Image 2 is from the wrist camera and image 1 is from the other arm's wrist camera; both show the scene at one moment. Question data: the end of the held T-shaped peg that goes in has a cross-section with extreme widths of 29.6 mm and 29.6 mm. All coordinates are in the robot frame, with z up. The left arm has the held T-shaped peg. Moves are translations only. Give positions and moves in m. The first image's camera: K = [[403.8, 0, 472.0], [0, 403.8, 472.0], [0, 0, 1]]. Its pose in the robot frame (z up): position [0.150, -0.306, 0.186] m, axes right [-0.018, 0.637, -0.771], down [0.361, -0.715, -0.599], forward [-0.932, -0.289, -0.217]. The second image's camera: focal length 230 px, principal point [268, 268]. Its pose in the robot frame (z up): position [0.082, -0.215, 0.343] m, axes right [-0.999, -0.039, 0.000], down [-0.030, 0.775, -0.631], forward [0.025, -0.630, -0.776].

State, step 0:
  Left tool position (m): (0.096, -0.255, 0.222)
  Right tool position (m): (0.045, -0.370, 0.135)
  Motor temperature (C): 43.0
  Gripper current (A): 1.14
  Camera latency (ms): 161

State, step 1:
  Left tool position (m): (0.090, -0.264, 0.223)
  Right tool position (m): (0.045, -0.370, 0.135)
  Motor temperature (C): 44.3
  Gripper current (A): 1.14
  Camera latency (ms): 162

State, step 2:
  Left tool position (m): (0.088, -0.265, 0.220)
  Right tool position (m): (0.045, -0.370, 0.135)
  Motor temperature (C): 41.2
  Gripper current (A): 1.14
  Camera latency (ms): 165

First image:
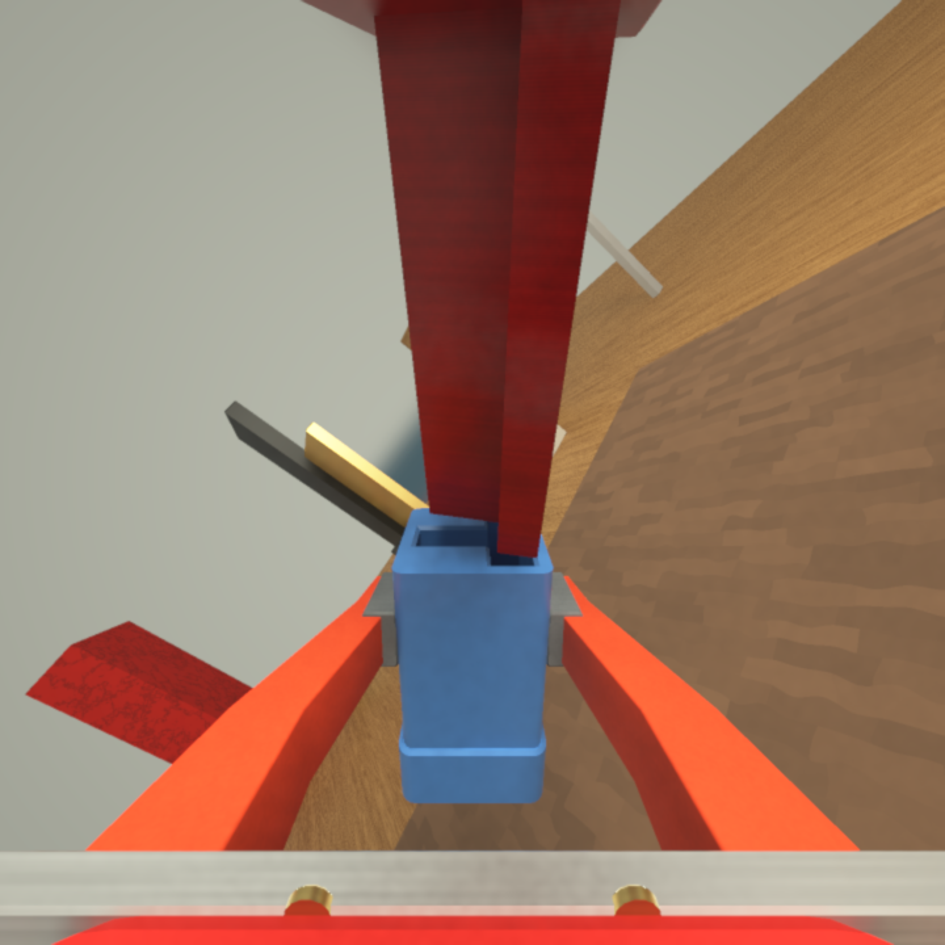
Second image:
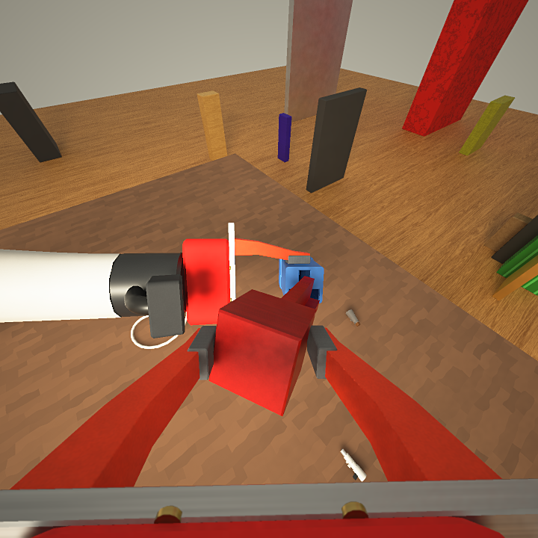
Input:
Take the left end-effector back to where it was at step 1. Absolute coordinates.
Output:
(0.090, -0.264, 0.223)
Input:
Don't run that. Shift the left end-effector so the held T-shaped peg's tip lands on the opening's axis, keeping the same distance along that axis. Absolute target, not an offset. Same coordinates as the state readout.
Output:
(0.089, -0.267, 0.223)
